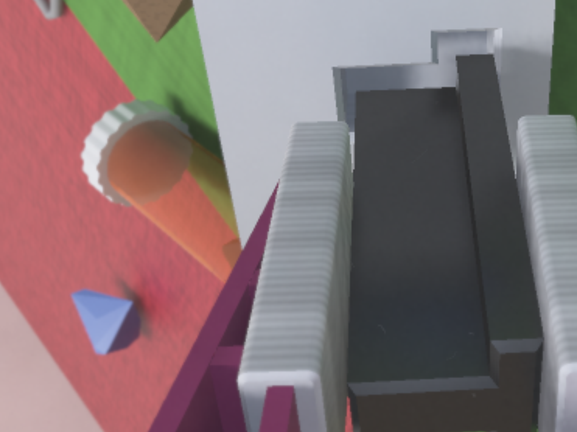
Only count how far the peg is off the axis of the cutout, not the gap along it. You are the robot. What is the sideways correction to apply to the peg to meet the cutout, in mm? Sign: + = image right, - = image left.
-1 mm

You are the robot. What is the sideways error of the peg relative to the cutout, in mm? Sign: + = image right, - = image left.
+1 mm
